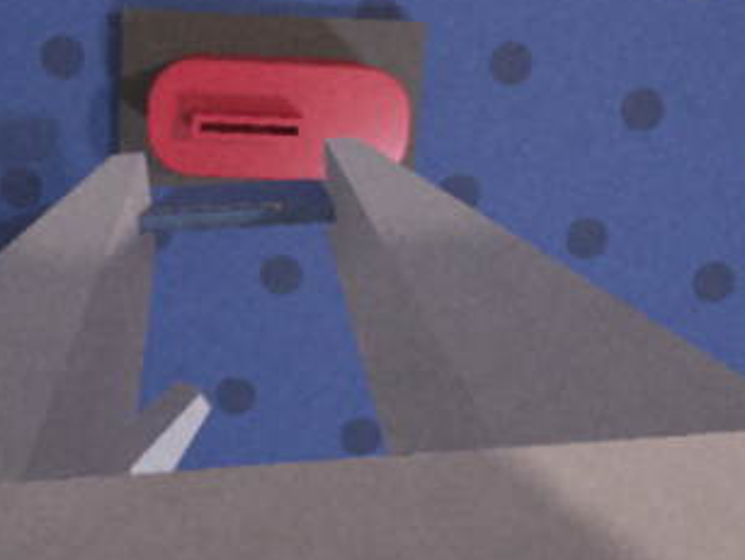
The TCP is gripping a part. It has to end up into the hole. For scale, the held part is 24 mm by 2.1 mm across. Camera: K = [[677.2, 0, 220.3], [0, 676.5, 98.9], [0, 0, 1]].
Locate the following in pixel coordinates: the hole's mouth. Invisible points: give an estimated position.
(249,129)
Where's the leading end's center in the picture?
(247,188)
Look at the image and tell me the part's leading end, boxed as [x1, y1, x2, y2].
[175, 177, 320, 199]
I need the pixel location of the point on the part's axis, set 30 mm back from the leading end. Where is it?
(235,217)
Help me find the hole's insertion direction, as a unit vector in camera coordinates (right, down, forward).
[0.01, -0.12, 0.99]
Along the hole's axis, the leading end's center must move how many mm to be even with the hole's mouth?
Unclear when looking along the axis: about 52 to 70 mm. A look from the side would settle it.
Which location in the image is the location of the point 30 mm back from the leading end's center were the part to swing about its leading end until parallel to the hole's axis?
(254,249)
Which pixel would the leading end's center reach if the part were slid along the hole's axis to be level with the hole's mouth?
(240,132)
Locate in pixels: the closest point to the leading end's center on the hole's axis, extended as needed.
(259,182)
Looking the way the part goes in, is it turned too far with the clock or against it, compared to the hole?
Against it
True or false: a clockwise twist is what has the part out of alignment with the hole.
False
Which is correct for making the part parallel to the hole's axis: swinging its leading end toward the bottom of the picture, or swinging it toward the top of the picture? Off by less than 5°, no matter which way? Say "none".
up
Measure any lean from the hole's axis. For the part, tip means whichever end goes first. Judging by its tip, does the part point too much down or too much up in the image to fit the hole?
down
